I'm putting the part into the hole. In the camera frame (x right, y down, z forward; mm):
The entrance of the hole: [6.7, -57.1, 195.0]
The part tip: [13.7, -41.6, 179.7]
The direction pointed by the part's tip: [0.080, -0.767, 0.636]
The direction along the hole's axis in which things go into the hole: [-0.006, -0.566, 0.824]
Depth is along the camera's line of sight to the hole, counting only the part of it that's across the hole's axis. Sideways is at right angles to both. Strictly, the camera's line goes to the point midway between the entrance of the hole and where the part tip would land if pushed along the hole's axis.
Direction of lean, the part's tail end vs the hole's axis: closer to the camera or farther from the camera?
Farther
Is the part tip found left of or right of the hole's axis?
Right
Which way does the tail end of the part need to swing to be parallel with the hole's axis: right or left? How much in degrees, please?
8 degrees right
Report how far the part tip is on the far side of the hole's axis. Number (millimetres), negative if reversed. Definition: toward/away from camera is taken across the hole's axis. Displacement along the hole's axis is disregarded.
5.2
